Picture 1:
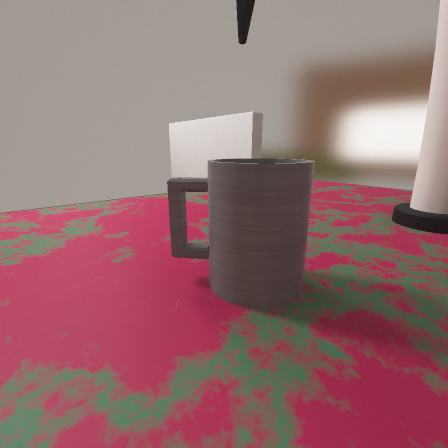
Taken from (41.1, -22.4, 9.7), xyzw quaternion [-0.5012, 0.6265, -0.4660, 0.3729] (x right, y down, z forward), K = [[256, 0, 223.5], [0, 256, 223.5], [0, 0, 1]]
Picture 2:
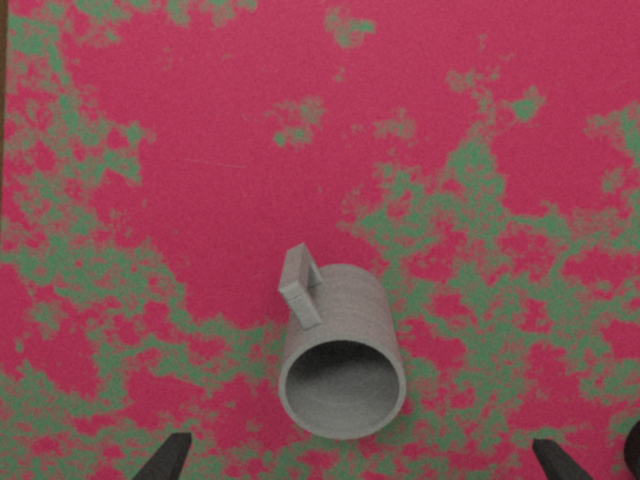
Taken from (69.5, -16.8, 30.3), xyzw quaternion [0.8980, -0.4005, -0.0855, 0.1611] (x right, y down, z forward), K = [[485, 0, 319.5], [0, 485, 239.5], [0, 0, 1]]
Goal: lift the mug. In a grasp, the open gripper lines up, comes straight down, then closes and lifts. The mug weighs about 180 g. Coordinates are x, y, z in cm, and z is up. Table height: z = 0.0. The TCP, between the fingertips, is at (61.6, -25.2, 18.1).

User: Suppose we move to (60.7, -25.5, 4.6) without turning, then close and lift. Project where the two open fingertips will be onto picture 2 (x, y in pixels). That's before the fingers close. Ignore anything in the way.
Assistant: (249, 278) and (434, 280)

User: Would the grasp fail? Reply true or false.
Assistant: false

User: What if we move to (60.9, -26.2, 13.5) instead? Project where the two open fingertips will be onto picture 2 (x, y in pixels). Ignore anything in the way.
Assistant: (231, 377) and (491, 381)

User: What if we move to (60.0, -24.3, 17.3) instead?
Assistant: (150, 430) and (469, 436)

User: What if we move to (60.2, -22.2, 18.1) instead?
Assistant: (90, 410) and (436, 416)

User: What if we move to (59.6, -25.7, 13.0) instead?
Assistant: (207, 382) and (459, 386)
